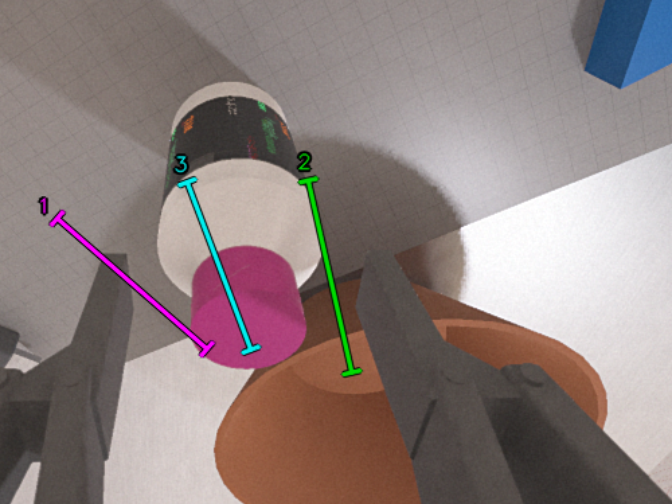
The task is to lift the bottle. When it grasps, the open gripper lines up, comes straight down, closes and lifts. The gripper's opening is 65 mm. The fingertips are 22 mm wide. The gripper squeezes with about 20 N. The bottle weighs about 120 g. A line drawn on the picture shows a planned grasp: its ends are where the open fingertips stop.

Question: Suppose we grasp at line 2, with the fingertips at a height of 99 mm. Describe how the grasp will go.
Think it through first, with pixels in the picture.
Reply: Open fingertips: [308, 180] and [351, 372]
Way in: clear.
The fingers overlap it by 6 mm from their tips.
They only catch its edge, so the first finger pushes it aside.
Answer: A finger catches its edge, and pushes it aside.
